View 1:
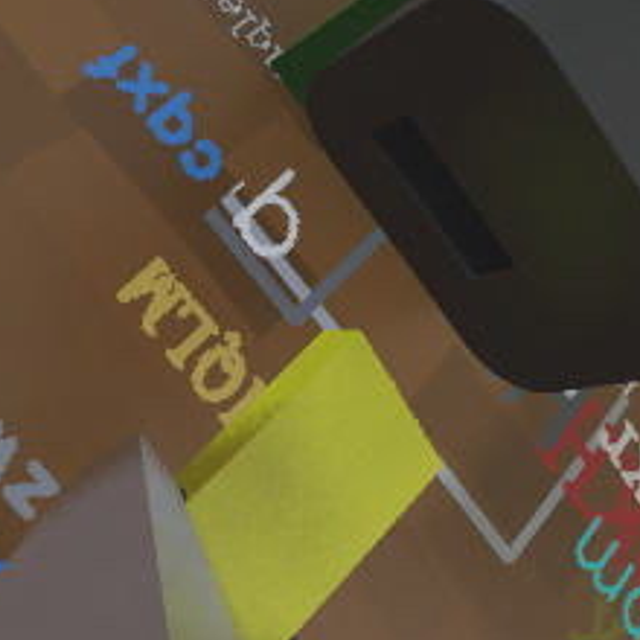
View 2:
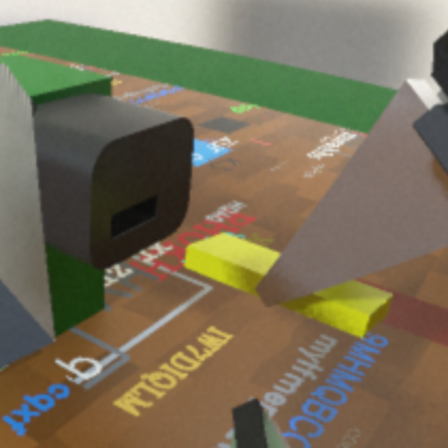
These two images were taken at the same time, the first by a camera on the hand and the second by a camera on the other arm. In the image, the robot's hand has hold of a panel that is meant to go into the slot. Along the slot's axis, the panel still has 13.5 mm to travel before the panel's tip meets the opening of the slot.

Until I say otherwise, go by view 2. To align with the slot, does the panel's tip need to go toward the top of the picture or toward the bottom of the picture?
up
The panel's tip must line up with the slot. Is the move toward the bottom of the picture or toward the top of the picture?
up
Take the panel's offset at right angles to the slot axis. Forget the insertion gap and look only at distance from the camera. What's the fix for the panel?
Move it toward the camera.
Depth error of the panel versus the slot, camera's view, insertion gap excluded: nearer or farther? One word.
farther
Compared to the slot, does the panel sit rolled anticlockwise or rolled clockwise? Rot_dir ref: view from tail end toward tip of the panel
clockwise
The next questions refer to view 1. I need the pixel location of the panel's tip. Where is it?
(385, 397)
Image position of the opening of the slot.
(441, 199)
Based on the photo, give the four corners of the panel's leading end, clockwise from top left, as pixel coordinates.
(324, 329), (361, 328), (444, 464), (407, 460)
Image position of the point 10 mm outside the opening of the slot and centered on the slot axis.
(382, 257)
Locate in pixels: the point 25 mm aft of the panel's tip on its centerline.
(226, 566)
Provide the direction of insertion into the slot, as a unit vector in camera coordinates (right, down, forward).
[0.66, -0.64, 0.39]
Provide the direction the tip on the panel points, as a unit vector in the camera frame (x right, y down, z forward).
[0.66, -0.64, 0.39]
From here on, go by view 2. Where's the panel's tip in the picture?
(204, 248)
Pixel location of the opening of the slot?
(135, 216)
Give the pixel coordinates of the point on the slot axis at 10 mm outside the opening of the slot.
(166, 228)
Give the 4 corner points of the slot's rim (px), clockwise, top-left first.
(112, 215), (158, 194), (156, 217), (111, 239)
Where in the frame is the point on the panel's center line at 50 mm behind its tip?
(375, 314)
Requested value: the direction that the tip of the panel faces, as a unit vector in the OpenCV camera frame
[-0.79, -0.27, 0.55]
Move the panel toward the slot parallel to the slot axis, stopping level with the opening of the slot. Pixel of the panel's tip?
(164, 233)
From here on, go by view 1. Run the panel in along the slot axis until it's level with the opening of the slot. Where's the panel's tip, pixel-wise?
(459, 318)
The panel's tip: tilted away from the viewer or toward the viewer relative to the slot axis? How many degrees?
0°
